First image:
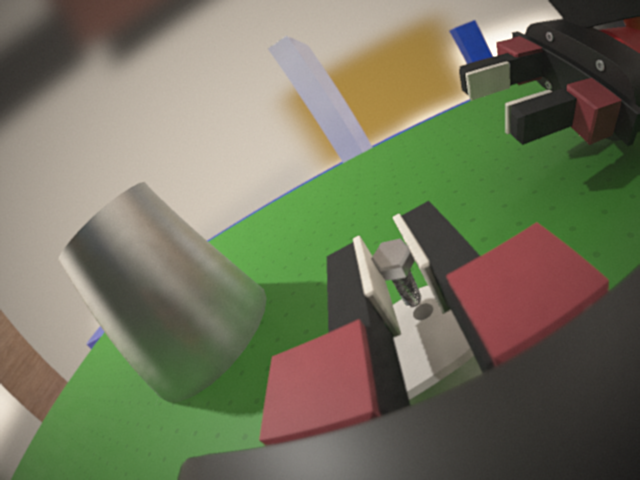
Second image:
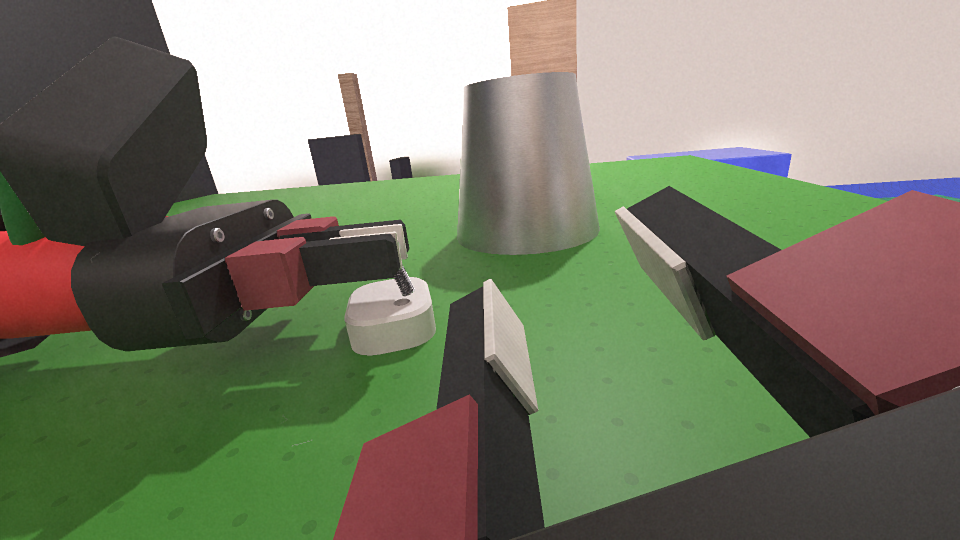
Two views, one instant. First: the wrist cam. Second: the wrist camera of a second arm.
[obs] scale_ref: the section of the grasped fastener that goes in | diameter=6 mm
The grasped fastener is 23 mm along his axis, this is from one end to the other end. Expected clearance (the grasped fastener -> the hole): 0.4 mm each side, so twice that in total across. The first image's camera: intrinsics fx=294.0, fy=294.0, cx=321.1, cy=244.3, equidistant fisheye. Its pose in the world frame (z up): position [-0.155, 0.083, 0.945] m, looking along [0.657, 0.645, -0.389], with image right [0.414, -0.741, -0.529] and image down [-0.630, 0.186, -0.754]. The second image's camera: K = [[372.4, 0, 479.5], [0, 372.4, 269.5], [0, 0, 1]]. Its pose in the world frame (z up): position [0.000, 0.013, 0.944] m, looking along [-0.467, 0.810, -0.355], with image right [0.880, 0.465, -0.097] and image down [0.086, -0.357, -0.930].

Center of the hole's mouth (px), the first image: (423, 311)
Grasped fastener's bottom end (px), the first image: (412, 299)
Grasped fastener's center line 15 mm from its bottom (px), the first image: (399, 271)
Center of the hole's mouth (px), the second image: (401, 302)
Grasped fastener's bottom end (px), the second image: (408, 292)
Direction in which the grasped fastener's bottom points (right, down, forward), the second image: [0.35, 0.86, 0.38]
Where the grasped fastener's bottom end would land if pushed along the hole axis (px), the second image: (410, 300)
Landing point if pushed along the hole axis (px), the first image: (416, 306)
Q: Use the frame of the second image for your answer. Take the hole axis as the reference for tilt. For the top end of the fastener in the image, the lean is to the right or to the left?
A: left
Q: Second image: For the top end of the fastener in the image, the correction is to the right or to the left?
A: right
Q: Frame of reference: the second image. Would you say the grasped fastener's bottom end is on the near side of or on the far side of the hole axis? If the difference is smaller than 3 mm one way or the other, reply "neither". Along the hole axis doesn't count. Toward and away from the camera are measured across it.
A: neither
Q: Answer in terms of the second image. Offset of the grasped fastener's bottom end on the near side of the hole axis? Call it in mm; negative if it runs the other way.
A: 0
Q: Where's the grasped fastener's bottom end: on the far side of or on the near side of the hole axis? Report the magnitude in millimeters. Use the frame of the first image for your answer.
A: 3 mm to the far side
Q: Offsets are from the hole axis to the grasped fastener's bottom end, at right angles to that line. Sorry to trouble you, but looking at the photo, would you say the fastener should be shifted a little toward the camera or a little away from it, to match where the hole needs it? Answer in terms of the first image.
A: toward
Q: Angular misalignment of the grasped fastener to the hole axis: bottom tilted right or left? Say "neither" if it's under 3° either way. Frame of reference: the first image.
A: neither
